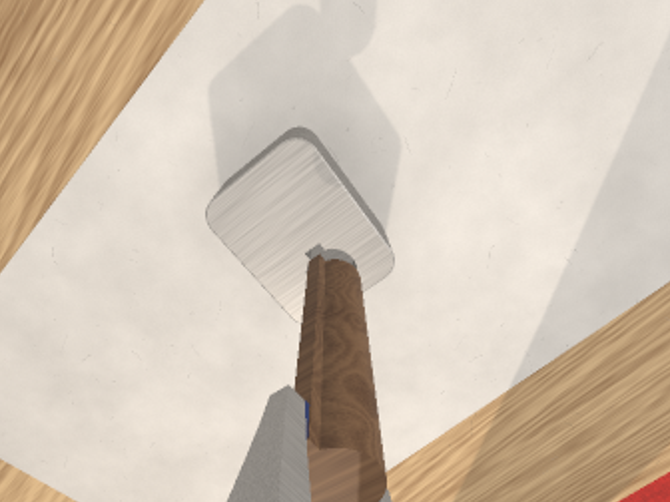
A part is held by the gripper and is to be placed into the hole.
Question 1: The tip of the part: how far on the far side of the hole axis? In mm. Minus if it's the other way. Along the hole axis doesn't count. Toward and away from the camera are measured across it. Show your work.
Tip at (334, 283), hole at (331, 272)
Gap along the axis ≈ 34.1 mm
Pushed straight in, it lands at (332, 254)
Its miss has a component of 18.1 px toward the camera
Scale that way ≈ 1.79 px/mm
Offset = 18.1 / 1.79 = 10.1 mm
So: -10.1
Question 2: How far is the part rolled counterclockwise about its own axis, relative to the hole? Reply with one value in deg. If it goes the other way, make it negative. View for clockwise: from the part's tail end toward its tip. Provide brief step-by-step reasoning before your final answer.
Across its tip, its midline runs from (314, 296) to (356, 269)
Matched to the hole, that would run from (314, 297) to (356, 269)
So it's rolled about 1° clockwise
So: -1
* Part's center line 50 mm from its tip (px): (335, 345)
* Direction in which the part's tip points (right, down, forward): [0.03, -0.46, 0.89]
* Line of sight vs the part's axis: 26 degrees
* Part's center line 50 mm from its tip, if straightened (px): (339, 345)
